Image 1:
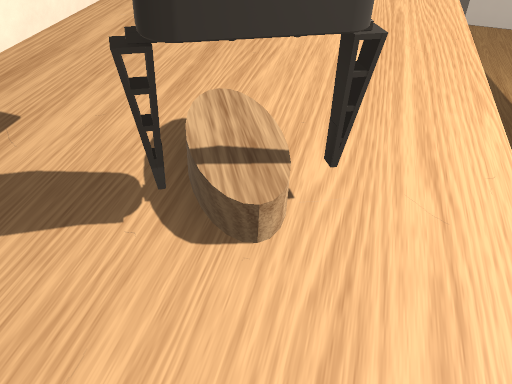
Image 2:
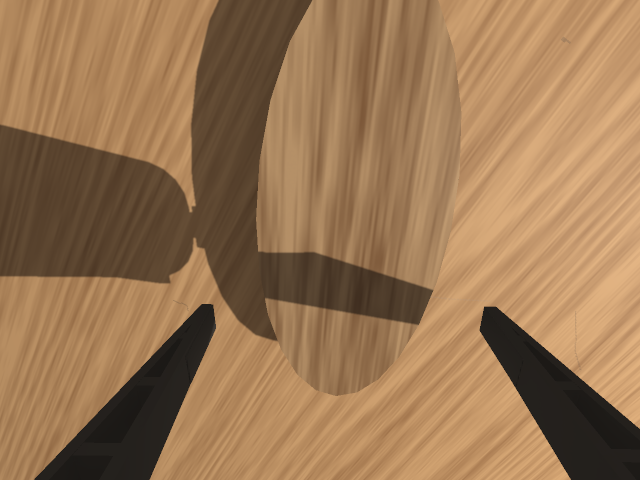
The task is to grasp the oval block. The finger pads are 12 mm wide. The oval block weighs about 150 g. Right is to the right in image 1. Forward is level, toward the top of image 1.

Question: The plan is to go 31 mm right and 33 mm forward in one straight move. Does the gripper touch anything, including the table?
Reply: Yes
